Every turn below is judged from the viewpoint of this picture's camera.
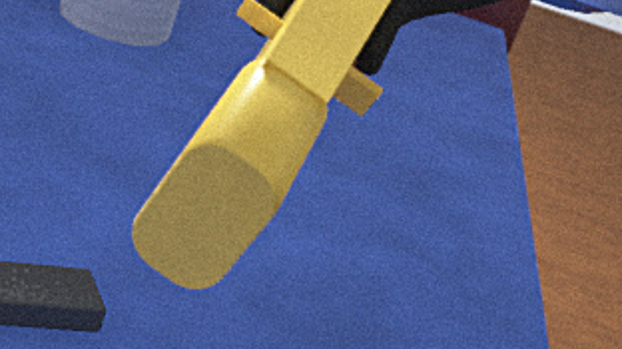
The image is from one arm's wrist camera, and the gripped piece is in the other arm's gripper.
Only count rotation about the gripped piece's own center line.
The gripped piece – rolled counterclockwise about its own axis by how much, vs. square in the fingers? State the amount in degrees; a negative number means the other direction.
-17

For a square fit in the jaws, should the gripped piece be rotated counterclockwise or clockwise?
Counterclockwise
